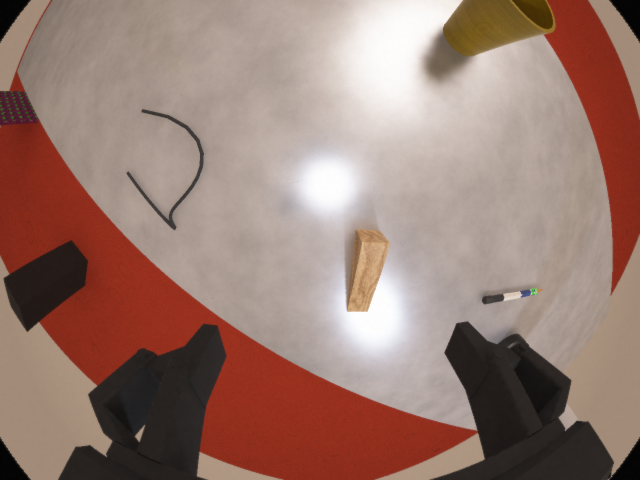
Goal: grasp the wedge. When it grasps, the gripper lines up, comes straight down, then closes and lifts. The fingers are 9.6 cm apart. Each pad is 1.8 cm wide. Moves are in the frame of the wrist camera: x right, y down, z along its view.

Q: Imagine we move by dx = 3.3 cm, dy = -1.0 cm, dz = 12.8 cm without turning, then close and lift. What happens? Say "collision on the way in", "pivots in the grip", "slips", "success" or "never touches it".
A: success
